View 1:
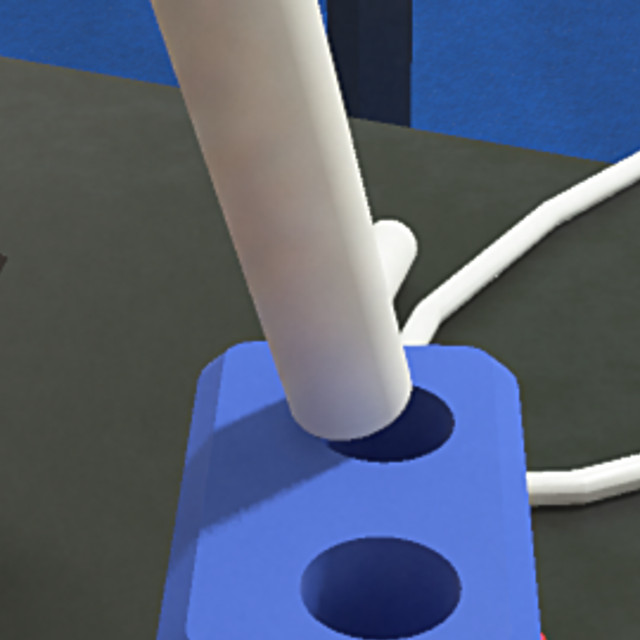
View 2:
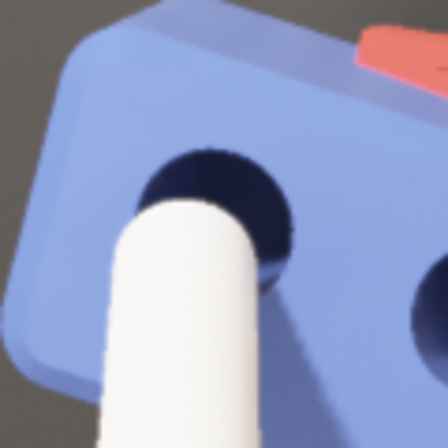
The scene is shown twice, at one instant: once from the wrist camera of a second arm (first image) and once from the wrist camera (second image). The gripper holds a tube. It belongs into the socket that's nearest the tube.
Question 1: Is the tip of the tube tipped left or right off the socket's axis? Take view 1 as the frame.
Right

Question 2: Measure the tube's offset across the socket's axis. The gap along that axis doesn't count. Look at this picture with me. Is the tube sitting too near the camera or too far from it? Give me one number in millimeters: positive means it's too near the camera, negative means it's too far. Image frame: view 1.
-1.1 mm

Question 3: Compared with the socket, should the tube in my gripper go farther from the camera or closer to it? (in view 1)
It should go closer to the camera.

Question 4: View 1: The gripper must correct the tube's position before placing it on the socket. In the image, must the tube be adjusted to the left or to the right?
To the right

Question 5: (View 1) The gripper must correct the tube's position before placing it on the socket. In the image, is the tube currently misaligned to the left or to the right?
To the left

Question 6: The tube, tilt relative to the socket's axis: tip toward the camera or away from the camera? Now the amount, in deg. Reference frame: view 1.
Away, 14 degrees

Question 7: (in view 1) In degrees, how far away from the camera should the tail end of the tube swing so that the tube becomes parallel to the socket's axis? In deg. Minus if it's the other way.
14
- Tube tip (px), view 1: (350, 392)
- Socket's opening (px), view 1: (383, 420)
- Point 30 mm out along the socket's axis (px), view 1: (387, 76)
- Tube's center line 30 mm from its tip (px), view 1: (263, 99)
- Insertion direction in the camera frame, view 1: [-0.04, 0.73, 0.68]
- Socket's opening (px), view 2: (213, 230)
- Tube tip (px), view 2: (185, 266)
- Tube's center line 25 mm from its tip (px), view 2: (180, 427)
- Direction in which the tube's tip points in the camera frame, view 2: [-0.04, -0.56, 0.83]
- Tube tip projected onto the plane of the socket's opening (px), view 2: (190, 261)
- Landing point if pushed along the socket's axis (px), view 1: (350, 413)

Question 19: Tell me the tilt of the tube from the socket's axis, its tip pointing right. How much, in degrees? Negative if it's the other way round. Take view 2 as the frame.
-10

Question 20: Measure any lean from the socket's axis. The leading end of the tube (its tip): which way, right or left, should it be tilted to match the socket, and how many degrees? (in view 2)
Right, 10°
